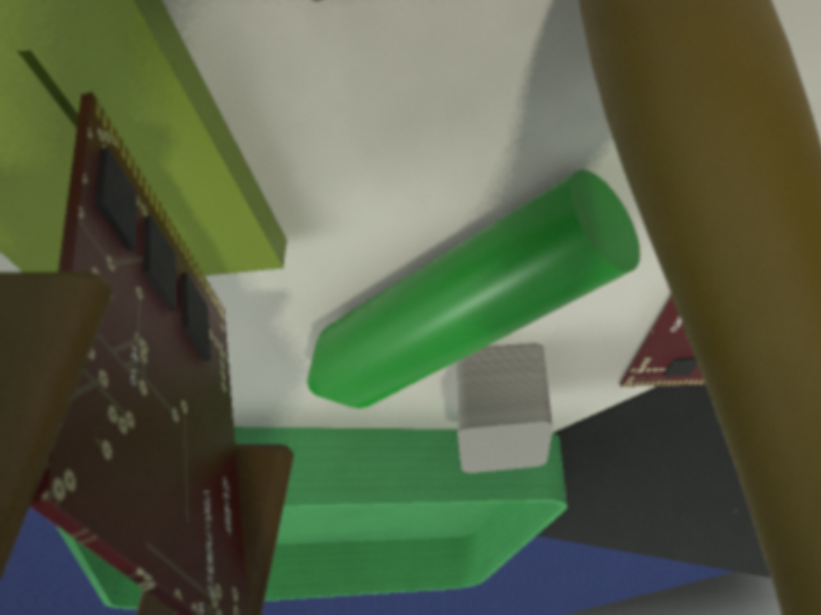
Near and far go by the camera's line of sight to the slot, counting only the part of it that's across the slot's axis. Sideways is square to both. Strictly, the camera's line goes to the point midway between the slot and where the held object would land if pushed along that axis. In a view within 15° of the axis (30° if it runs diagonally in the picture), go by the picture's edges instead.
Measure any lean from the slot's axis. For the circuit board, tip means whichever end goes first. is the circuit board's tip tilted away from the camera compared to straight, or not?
yes
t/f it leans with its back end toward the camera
true
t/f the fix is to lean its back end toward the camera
false
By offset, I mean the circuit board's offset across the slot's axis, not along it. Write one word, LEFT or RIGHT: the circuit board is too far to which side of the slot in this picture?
RIGHT
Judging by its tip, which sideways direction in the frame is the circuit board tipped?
Left
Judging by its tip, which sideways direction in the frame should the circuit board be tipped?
Right
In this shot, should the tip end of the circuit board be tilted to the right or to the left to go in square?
It should be tilted to the right.
